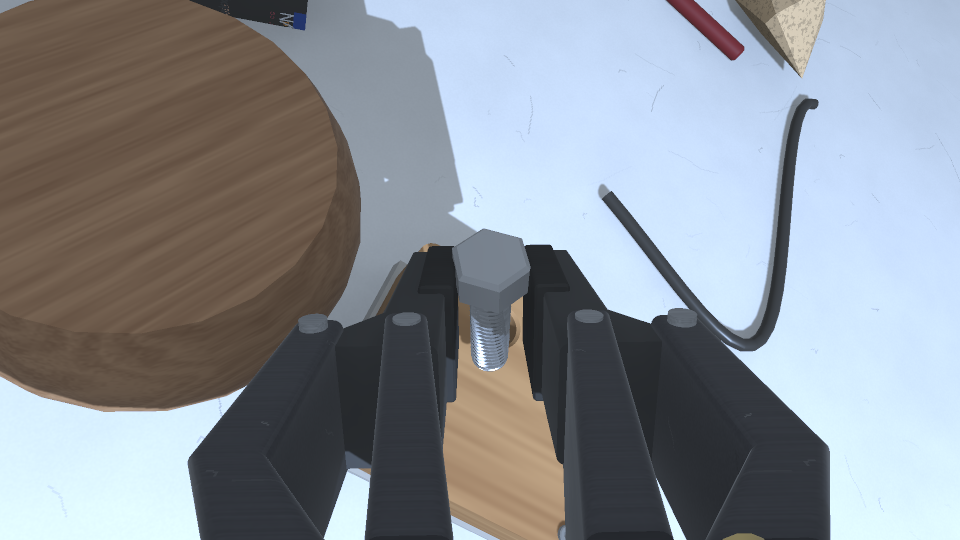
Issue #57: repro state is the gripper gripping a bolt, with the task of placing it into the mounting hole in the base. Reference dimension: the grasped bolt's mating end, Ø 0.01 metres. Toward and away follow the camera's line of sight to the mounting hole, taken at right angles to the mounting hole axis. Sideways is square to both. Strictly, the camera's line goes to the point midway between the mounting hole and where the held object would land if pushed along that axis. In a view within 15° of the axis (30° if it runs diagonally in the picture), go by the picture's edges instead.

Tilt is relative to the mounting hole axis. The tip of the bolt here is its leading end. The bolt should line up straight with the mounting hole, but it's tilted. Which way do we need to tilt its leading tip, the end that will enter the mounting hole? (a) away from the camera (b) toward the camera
b
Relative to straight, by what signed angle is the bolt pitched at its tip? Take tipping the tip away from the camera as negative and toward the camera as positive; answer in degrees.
-10.2°
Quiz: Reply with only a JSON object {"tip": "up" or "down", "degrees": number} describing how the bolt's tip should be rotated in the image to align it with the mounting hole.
{"tip": "up", "degrees": 26.9}
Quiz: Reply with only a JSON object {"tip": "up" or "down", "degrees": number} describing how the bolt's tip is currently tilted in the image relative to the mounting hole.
{"tip": "down", "degrees": 26.9}
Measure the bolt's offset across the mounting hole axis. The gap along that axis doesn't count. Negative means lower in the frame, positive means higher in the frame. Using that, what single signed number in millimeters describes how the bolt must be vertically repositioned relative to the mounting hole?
+6 mm
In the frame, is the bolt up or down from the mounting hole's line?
It's down from the line in the frame.
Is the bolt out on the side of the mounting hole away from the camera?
No
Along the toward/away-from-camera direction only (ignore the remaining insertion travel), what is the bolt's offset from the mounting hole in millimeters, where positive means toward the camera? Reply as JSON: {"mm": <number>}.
{"mm": 11}
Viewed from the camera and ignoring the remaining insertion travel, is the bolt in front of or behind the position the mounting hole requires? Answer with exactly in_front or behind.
in_front
